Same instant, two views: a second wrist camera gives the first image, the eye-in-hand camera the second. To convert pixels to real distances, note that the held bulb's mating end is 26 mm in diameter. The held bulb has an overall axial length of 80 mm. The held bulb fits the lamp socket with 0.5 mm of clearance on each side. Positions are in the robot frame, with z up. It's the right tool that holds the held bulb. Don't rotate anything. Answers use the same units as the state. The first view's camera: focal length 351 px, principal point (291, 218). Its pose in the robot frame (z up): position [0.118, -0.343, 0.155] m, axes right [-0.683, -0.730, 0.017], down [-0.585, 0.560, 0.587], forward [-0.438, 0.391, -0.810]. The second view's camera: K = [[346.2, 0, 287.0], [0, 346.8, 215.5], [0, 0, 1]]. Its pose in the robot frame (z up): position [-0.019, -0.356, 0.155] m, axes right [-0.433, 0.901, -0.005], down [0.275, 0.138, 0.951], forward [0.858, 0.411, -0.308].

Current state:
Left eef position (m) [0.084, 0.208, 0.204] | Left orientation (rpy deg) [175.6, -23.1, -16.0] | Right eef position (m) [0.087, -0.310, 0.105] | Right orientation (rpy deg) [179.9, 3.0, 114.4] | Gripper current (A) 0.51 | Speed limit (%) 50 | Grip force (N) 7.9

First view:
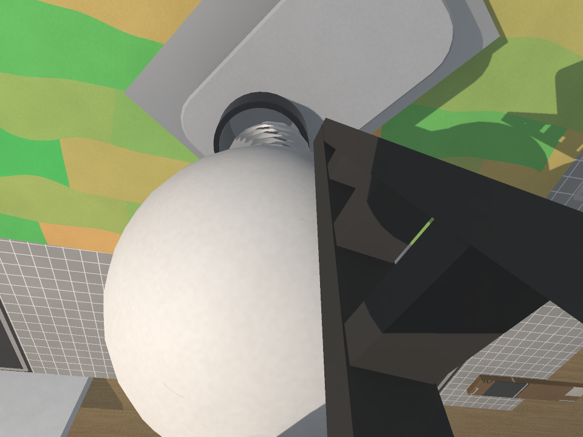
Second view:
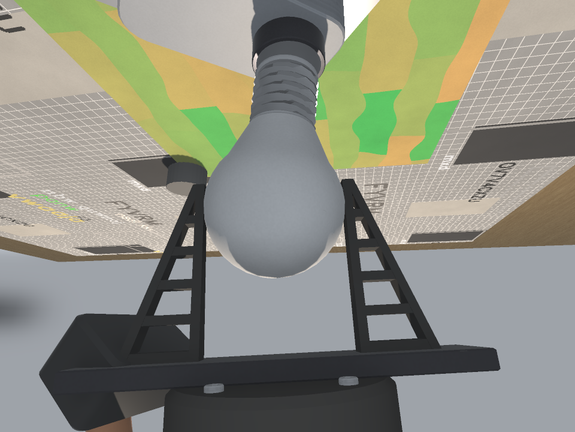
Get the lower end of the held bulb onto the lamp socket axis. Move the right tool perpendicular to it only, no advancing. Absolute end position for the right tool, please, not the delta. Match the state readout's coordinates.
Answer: [0.089, -0.308, 0.105]
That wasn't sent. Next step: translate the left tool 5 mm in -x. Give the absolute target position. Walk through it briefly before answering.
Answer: Now at [0.084, 0.208, 0.204]
Move by [-0.005, 0.000, 0.000]
x: 0.084 - 0.005 = 0.079
y: 0.208 + 0.000 = 0.208
z: 0.204 + 0.000 = 0.204
Answer: [0.079, 0.208, 0.204]
